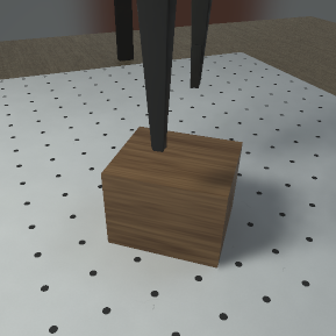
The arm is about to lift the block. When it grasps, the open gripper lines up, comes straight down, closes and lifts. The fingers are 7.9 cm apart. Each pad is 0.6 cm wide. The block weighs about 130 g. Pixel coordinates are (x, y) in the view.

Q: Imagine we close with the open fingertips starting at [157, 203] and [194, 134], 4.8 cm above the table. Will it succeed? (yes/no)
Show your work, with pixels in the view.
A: Way in: clear.
The fingers overlap it by 0.4 cm from their tips.
Width at the pads: 6.0 cm
Once gripped, the pads press on it head-on.
Weight: about 130 g
Center of mass: [175, 192], 0.2 cm horizontally from the middle of where it's gripped
The pads can hold that.
Answer: yes
